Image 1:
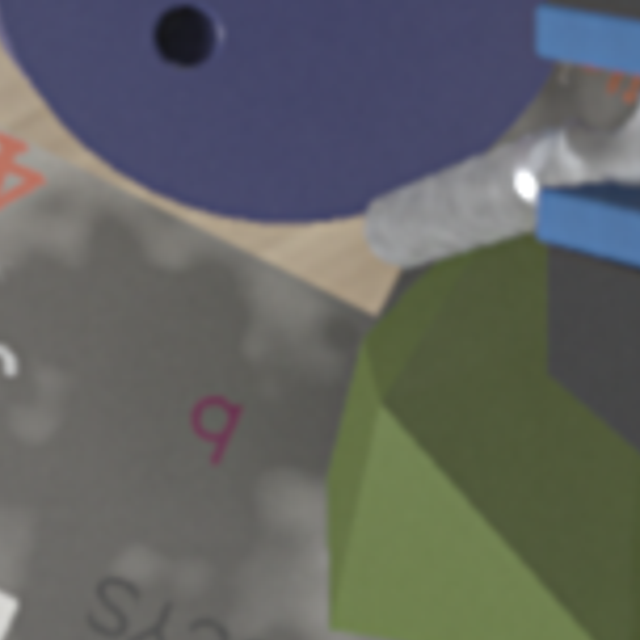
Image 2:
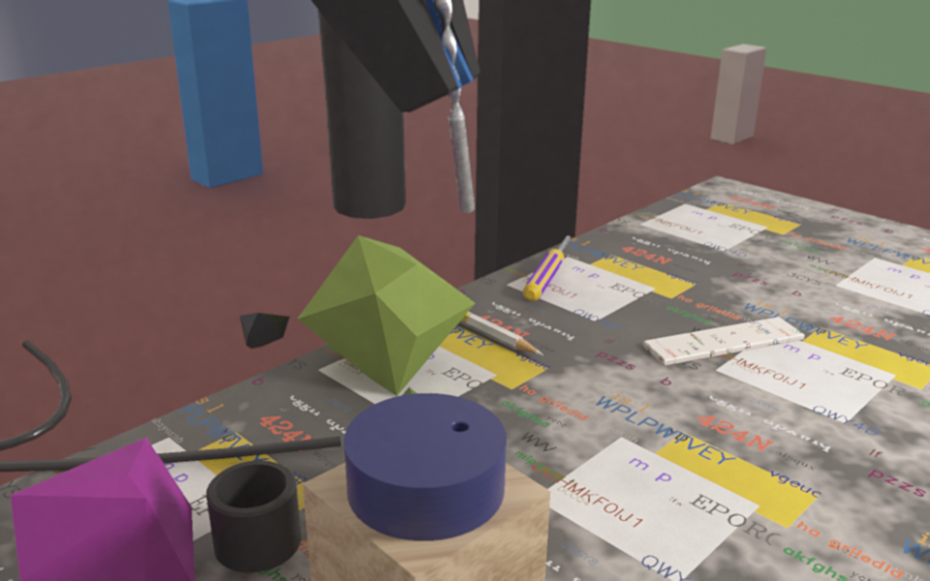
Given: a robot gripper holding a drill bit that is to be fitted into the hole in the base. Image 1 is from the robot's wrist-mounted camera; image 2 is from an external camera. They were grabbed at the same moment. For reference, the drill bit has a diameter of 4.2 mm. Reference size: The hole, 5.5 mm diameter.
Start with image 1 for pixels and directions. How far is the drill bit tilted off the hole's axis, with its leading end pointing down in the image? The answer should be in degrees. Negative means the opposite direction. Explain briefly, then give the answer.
Leading end at [398, 230]
30 mm back along its center line: [561, 172]
If it were straight, that would be at [571, 371]
The difference has a component of 192.2 px up in the image
At about 21.18 px/mm, that's 192.2 / 21.18 = 9.1 mm
Its back end leans asin(9.1 / 30) = 18° that way, so its leading end points down in the image
Final answer: 18
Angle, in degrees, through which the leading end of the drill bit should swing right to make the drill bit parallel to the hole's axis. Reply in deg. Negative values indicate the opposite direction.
0
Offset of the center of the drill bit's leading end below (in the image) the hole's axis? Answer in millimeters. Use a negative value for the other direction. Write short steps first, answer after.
Leading end at [398, 230], hole at [187, 36]
Gap along the axis ≈ 73.5 mm
Pushed straight in, it lands at [171, 45]
Its miss has a component of 9.1 px down in the image
Scale that way ≈ 11.46 px/mm
Offset = 9.1 / 11.46 = 0.8 mm
Final answer: 0.8
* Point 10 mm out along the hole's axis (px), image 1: [209, 54]
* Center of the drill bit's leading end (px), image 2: [467, 209]
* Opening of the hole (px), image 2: [460, 426]
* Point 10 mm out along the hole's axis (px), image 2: [460, 399]
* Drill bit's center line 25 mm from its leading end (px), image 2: [458, 133]
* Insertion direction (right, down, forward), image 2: [-0.01, 0.90, 0.43]
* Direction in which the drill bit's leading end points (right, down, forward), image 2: [0.10, 0.74, 0.67]
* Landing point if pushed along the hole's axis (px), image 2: [464, 426]
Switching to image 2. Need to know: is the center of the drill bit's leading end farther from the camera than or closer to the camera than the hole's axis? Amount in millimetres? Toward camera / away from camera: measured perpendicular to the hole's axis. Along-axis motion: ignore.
0.3 mm farther
